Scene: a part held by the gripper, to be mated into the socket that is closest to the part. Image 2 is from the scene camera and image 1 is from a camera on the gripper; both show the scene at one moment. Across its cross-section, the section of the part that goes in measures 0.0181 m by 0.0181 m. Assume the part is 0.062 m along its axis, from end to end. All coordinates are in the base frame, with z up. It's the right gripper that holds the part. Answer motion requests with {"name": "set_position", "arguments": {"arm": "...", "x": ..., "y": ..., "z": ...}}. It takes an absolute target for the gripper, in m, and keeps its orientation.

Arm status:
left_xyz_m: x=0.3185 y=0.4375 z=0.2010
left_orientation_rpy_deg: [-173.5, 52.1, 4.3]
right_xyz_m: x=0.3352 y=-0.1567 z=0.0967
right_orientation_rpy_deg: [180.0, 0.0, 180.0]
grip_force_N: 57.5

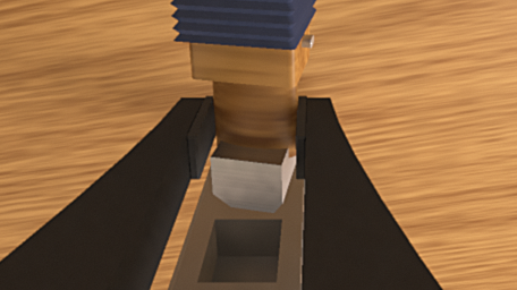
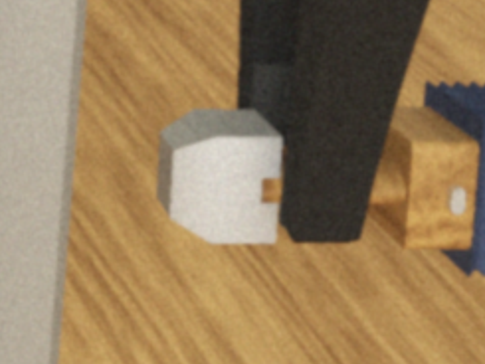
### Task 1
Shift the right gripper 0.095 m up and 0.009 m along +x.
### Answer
{"name": "set_position", "arguments": {"arm": "right", "x": 0.3442, "y": -0.1567, "z": 0.1917}}
